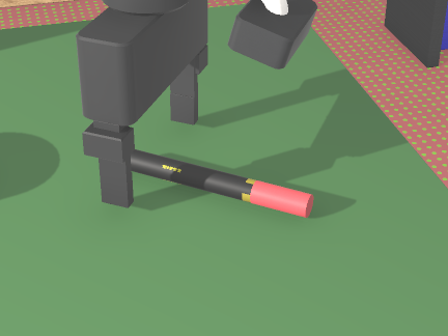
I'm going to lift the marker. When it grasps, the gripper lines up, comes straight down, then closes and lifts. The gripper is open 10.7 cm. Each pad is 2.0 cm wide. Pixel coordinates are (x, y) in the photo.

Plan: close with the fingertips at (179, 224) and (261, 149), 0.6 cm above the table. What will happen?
It's held firmly, and lifts cleanly.
